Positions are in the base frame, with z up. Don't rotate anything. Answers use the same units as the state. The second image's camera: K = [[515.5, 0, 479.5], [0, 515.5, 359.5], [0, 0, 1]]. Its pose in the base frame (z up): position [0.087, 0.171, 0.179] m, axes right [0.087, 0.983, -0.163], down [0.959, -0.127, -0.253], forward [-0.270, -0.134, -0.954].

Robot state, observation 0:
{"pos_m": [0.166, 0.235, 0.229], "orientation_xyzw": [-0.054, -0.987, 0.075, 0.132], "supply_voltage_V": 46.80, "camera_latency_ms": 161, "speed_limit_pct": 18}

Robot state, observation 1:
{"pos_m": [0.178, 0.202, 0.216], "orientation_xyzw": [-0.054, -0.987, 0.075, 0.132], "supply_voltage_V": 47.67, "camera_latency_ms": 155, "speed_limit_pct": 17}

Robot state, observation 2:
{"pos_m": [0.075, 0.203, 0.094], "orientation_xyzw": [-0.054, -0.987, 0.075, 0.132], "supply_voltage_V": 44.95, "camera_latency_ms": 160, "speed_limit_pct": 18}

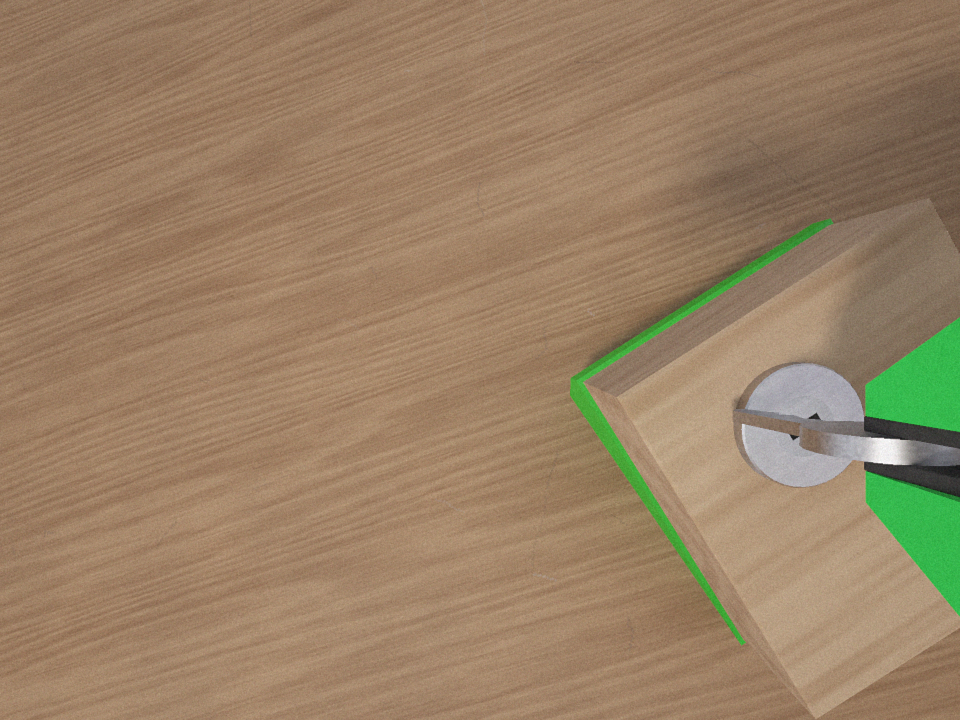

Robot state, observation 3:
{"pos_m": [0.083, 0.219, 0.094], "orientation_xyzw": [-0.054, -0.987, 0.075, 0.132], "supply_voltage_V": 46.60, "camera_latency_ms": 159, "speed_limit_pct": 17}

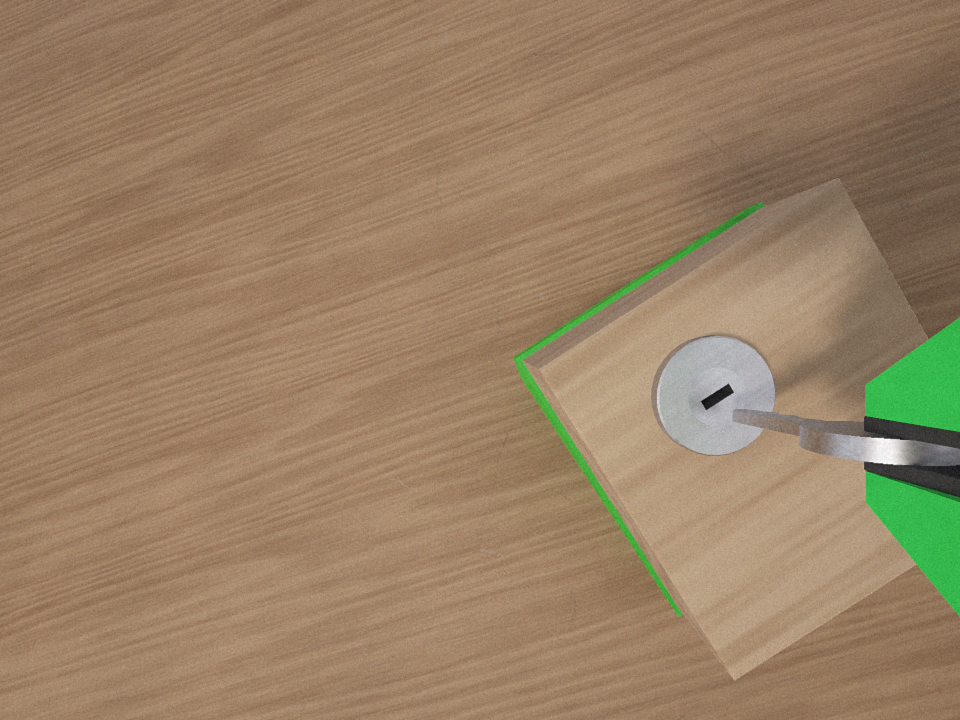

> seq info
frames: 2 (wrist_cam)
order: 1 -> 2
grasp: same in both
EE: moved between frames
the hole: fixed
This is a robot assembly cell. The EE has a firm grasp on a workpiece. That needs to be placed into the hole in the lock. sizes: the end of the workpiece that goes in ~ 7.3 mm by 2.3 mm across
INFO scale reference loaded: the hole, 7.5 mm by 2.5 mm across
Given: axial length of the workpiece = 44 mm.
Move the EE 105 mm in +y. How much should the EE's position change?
[0.000, 0.105, 0.000]
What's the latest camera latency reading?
159 ms
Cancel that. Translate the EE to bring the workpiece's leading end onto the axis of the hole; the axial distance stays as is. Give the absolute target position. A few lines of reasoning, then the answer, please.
Now at [0.083, 0.219, 0.094]
Move by [-0.003, -0.002, 0.001]
x: 0.083 - 0.003 = 0.080
y: 0.219 - 0.002 = 0.217
z: 0.094 + 0.001 = 0.095
So: [0.080, 0.217, 0.095]
